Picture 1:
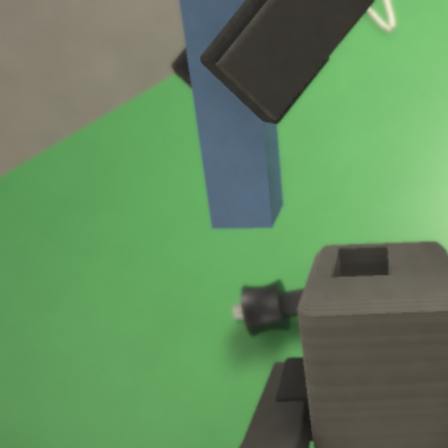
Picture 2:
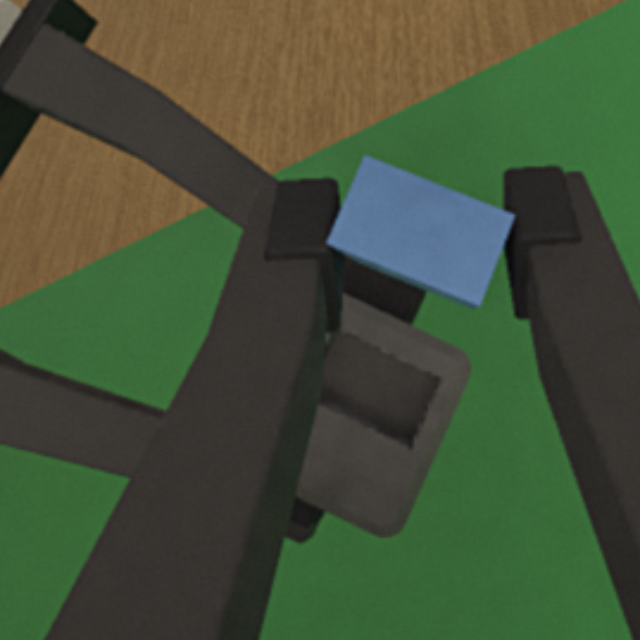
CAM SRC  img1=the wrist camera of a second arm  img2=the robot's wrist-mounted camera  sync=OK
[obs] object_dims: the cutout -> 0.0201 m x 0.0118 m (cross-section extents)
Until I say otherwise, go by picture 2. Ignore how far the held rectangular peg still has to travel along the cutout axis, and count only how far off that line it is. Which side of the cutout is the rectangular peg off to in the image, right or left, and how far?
Right, 9.4 mm
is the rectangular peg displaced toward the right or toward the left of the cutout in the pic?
toward the right
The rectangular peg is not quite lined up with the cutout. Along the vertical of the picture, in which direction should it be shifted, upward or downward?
Downward
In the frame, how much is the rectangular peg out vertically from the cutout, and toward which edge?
21.2 mm, toward the top edge
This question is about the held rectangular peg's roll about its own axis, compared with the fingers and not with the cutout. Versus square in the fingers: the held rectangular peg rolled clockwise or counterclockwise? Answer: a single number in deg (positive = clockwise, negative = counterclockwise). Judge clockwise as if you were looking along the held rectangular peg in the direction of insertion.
25
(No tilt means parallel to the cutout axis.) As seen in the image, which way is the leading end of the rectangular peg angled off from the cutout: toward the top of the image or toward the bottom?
top
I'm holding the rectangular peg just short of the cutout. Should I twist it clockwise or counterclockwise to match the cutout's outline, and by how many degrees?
Clockwise, 3 degrees.
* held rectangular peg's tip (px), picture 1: [250, 215]
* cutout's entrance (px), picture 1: [362, 259]
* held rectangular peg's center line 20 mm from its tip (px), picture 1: [239, 114]
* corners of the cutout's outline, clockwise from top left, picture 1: [338, 247], [387, 245], [389, 274], [332, 276]
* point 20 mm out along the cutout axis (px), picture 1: [356, 167]
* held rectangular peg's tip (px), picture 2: [429, 252]
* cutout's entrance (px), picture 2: [371, 386]
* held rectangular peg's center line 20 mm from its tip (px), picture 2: [426, 242]
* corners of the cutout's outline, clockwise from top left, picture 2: [334, 327], [441, 379], [410, 447], [301, 394]
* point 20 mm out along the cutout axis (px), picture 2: [363, 391]
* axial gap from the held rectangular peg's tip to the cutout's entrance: 10.9 mm
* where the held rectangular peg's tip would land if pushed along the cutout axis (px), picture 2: [429, 259]
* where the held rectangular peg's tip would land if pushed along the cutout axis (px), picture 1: [258, 264]
